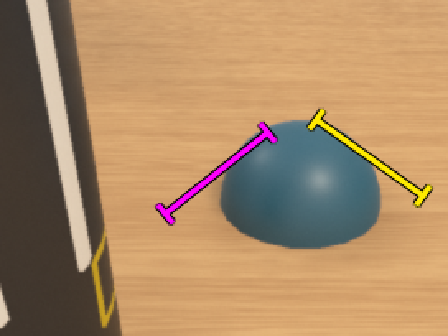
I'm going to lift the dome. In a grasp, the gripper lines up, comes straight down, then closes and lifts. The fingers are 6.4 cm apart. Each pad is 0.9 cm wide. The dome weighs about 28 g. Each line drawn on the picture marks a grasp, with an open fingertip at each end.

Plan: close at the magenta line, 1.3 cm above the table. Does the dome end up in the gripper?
No
